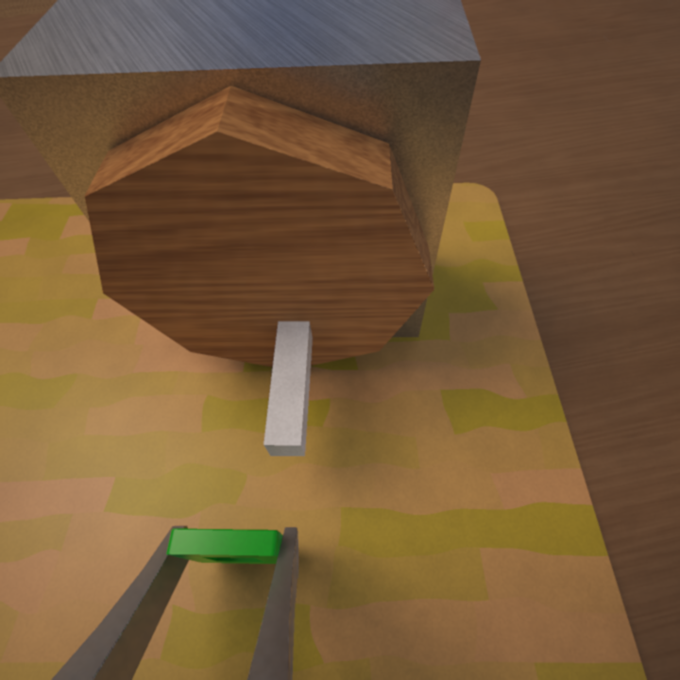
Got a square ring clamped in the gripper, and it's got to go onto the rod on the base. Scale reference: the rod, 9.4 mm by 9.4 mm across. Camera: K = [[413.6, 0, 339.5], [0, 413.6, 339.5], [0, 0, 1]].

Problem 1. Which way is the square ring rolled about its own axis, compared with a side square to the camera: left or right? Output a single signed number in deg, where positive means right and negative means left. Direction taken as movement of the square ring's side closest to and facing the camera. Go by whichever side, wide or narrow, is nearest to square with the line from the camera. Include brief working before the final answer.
Across its leading end, its midline runs from x=189, y=535 to x=286, y=536
Square to the camera, that would run from x=186, y=533 to x=286, y=538
So it's rolled about 15° left
So: -15

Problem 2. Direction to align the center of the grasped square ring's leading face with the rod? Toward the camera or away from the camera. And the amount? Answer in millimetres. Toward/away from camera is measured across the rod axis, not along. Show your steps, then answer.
Leading end at x=237, y=536, rod at x=285, y=450
Gap along the axis ≈ 19.1 mm
Pushed straight on, it lands at x=247, y=462
Its miss has a component of 14.4 px away from the camera
Scale that way ≈ 1.05 px/mm
Offset = 14.4 / 1.05 = 13.7 mm
So: Toward, 13.7 mm

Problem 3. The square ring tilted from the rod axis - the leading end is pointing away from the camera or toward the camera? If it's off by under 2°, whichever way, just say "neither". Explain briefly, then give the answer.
If it were straight, the square ring would be seen about 84° from end-on
It's seen about 84° from end-on
Its back end leans 84 - 84 = 0°
So: neither

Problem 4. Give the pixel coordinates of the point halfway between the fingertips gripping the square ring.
x=237, y=539

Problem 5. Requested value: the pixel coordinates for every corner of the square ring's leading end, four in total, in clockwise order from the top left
x=170, y=528, x=278, y=529, x=293, y=542, x=204, y=541

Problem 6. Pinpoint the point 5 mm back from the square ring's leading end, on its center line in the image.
x=234, y=557

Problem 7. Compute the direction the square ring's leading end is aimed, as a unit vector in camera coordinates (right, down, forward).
[0.02, -0.85, 0.53]

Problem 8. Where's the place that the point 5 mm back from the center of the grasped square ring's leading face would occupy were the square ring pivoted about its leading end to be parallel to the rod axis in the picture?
x=234, y=557
